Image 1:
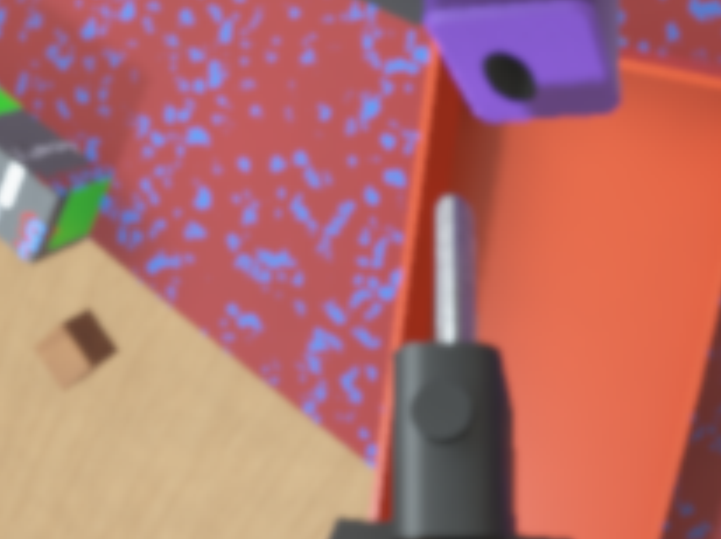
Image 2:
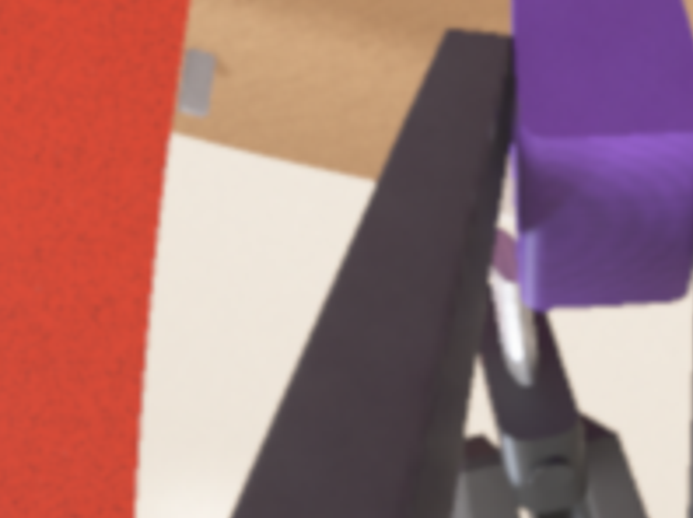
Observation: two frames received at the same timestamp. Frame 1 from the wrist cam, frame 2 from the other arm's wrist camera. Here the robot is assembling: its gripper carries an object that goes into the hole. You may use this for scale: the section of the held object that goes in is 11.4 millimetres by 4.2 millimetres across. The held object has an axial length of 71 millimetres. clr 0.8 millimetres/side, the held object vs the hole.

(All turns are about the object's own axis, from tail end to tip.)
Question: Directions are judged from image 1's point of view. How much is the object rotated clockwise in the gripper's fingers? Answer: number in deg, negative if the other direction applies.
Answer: -7.3
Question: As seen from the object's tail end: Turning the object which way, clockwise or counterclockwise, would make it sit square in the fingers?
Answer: clockwise
